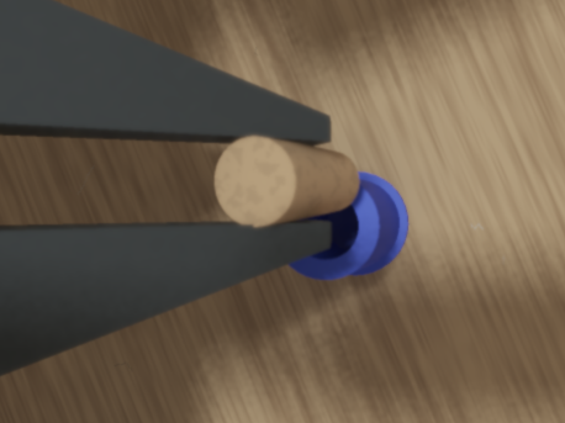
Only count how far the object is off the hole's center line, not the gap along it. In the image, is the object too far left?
No
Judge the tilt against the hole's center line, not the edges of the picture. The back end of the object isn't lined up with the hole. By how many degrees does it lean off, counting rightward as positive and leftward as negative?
-11°
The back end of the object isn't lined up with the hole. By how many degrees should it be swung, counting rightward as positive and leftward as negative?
+11°
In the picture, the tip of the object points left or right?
right
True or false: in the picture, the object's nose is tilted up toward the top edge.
True
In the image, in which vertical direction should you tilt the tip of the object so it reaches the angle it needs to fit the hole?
Down
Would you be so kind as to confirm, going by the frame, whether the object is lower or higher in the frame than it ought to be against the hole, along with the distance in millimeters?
Higher, 9.3 mm
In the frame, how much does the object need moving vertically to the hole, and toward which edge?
9.3 mm, toward the bottom edge
